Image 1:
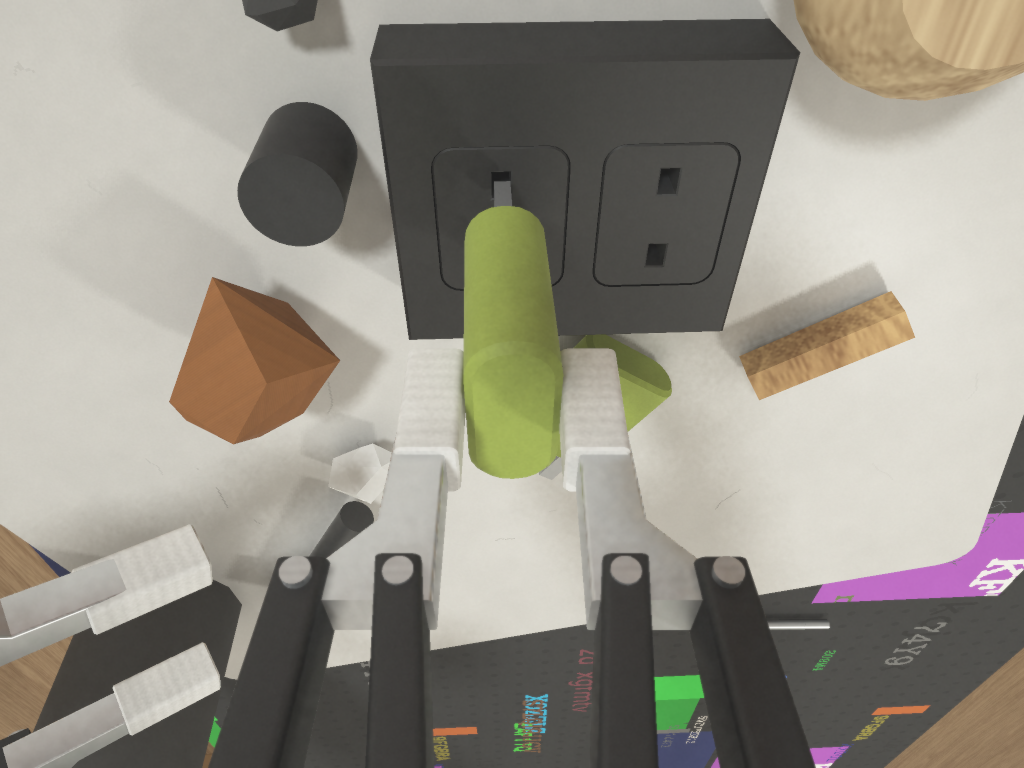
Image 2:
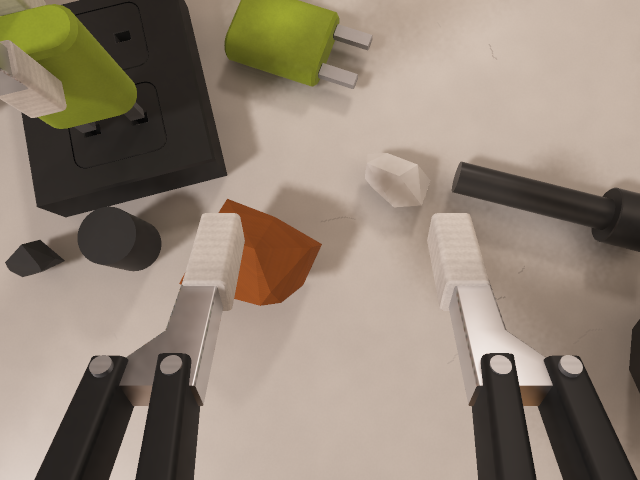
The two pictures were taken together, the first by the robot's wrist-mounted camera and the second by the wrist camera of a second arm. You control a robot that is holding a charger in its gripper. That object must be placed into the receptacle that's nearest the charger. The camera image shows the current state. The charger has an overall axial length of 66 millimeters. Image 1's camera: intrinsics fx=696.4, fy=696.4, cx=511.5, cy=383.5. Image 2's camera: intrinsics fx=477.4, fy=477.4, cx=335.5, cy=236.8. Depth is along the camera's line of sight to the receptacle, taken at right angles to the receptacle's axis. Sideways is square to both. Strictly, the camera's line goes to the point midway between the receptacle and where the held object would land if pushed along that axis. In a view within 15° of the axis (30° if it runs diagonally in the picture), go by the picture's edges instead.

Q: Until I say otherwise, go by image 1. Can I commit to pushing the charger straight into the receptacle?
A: Yes. It's lined up and straight, so push it straight in.
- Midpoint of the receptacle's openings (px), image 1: [501, 224]
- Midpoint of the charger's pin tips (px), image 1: [502, 230]
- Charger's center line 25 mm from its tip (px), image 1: [506, 289]
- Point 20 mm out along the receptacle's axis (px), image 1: [504, 269]
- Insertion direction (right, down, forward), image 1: [-0.04, -0.71, 0.71]
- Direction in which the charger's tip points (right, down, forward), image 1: [-0.04, -0.71, 0.70]
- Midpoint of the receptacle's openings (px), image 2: [115, 124]
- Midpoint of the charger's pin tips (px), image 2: [113, 121]
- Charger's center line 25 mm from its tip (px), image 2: [83, 96]
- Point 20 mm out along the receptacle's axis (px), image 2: [92, 105]
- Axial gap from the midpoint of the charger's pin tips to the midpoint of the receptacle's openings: 2.5 mm
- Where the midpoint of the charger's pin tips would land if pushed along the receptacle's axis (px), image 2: [116, 123]
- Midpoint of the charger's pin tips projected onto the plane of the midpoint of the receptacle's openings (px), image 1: [502, 224]
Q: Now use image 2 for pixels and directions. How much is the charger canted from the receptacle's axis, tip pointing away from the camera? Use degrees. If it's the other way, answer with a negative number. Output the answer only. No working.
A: 0
